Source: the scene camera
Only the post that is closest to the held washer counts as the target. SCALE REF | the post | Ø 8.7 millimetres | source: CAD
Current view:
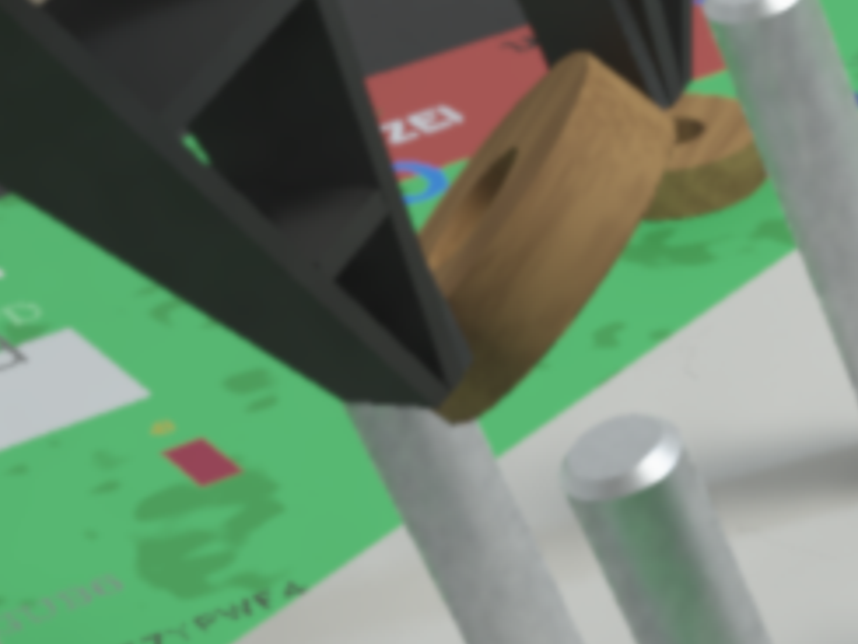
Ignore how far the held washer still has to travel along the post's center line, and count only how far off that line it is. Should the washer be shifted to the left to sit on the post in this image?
Yes

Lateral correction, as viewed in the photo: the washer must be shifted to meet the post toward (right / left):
Left

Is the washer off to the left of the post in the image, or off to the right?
It's off to the right.

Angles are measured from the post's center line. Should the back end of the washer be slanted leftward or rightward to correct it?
It should be slanted rightward.

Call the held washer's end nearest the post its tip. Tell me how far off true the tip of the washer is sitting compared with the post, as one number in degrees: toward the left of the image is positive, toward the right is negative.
-29.3°

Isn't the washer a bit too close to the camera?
Yes

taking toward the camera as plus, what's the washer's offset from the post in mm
+4.2 mm

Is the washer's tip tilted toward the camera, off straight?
Yes.
